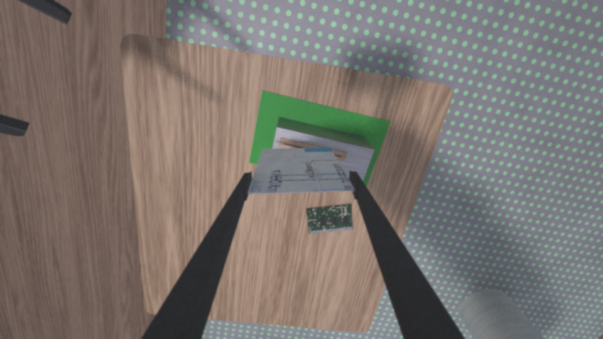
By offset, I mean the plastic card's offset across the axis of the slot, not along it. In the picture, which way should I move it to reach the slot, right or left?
right
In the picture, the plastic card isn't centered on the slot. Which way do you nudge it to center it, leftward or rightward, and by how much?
Rightward, 13.9 mm
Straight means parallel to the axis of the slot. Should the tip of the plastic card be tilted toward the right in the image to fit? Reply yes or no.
yes
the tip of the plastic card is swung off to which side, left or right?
left
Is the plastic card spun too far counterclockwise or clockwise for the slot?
Counterclockwise
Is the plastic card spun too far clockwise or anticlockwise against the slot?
anticlockwise
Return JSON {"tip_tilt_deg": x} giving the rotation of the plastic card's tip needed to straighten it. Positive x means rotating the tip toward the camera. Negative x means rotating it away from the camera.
{"tip_tilt_deg": 4}
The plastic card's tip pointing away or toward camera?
away
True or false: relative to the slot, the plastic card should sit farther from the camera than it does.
True
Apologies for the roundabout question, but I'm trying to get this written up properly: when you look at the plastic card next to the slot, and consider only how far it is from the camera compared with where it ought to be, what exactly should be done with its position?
Move it farther from the camera
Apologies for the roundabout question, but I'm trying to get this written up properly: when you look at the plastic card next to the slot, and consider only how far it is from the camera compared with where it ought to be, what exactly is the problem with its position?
It's too close to the camera
